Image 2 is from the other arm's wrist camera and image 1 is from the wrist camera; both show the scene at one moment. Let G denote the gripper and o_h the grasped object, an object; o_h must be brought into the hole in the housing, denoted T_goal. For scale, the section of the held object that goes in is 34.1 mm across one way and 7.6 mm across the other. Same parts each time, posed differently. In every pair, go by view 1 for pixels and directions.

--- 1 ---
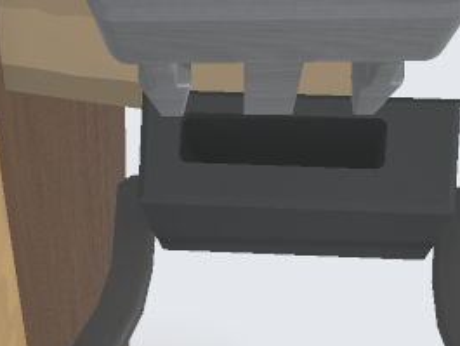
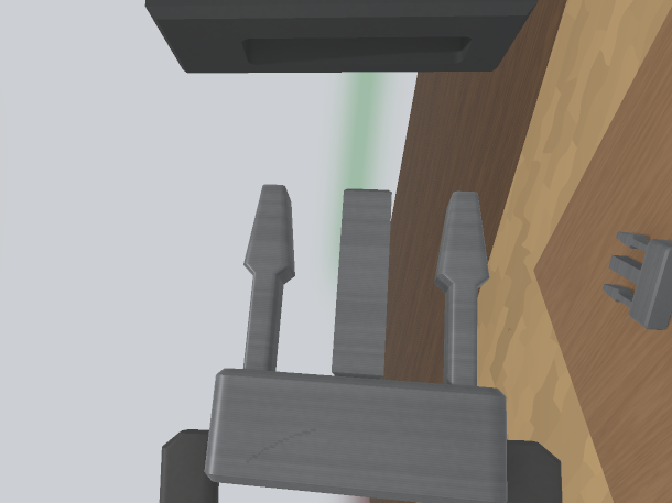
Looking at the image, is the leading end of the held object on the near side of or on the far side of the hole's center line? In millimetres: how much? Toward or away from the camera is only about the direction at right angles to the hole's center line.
near side, 1.3 mm
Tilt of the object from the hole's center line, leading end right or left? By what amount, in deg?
left, 3°
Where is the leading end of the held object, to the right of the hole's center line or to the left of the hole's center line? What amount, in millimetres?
left, 2.0 mm
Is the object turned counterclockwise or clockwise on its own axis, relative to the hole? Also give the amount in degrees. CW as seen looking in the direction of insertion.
counterclockwise, 3°
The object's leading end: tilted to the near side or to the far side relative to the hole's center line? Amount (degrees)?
far side, 8°
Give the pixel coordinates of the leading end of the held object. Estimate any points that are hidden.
(268, 86)
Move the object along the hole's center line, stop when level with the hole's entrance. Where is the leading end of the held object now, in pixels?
(270, 149)

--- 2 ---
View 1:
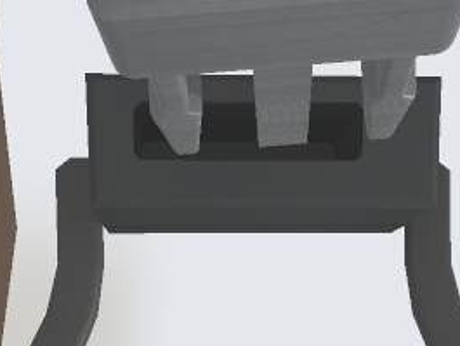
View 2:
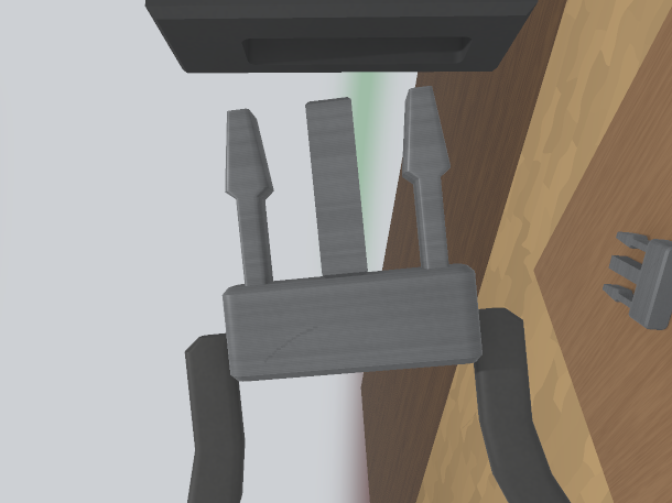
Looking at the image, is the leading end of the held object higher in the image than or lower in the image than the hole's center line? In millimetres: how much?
lower, 0.3 mm
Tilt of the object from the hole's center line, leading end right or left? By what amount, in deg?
right, 6°
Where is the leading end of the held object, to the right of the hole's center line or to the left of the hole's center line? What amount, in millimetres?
right, 4.0 mm
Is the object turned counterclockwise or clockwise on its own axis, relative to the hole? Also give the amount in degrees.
counterclockwise, 3°
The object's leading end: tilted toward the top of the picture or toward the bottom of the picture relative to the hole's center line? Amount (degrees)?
down, 8°
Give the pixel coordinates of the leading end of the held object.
(281, 118)
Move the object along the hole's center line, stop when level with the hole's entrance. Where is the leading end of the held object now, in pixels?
(275, 133)

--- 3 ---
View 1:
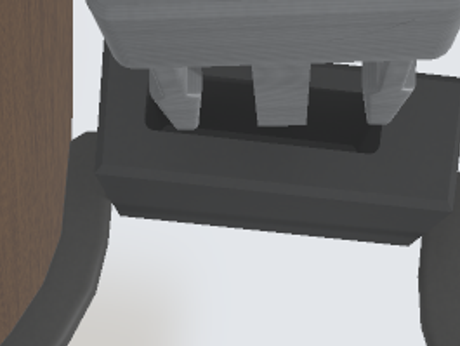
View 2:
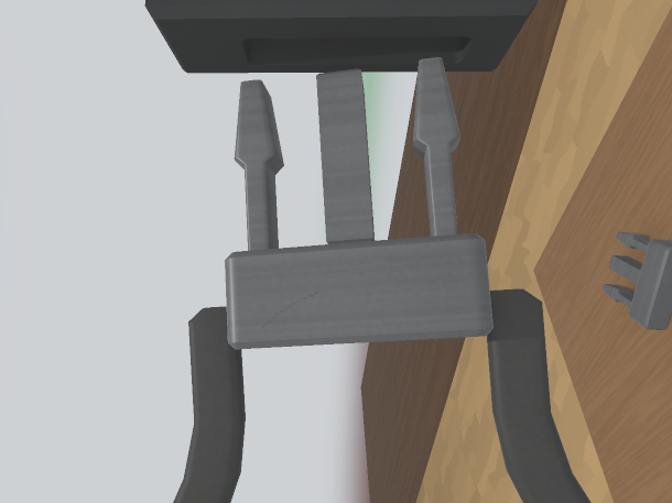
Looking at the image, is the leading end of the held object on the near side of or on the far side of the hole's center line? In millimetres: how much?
far side, 0.9 mm
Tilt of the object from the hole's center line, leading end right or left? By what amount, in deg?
right, 4°
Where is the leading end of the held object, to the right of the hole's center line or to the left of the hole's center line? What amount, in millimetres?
right, 2.1 mm
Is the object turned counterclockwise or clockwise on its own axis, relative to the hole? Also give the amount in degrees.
counterclockwise, 6°
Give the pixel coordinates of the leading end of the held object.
(282, 98)
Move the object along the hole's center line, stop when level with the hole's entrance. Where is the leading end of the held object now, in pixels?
(280, 108)
